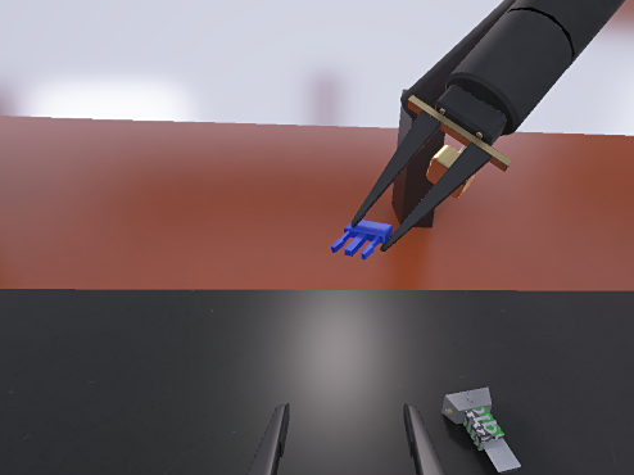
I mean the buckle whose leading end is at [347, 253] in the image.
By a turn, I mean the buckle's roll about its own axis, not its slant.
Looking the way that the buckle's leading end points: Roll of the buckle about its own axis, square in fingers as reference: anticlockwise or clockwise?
clockwise
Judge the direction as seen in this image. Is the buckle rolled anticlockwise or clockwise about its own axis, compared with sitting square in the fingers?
anticlockwise
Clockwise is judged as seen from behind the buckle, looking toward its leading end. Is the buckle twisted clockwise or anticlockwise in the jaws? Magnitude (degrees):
clockwise, 28.8°
